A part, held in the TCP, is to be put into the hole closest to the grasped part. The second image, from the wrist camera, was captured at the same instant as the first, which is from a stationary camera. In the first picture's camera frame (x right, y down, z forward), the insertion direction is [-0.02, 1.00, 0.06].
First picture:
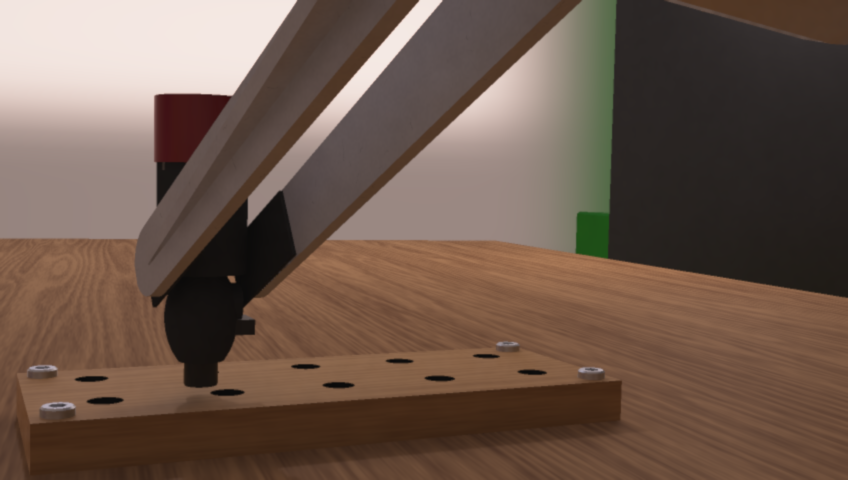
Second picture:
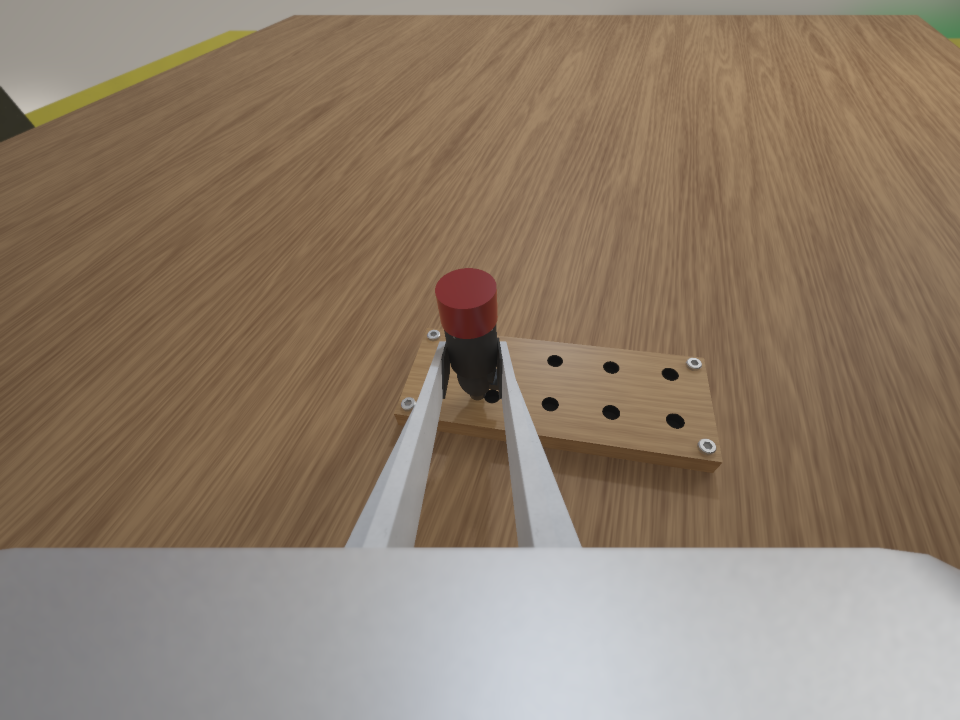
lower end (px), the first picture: [200, 384]
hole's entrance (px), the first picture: [227, 392]
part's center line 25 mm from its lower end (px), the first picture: [201, 272]
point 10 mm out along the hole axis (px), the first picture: [228, 348]
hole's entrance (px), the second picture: [492, 396]
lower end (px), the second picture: [477, 394]
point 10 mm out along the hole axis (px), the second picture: [491, 383]
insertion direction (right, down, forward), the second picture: [0.06, 0.63, 0.77]
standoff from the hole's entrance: 2.5 mm
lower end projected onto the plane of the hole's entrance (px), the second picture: [478, 397]
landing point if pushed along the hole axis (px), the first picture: [200, 395]

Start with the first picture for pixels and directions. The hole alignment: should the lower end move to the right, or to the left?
right

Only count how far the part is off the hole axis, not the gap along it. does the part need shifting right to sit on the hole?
yes

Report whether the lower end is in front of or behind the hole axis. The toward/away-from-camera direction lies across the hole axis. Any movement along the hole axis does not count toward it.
in front

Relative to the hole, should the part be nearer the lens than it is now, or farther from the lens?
Farther

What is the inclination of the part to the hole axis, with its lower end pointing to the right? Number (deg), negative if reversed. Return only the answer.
0.0
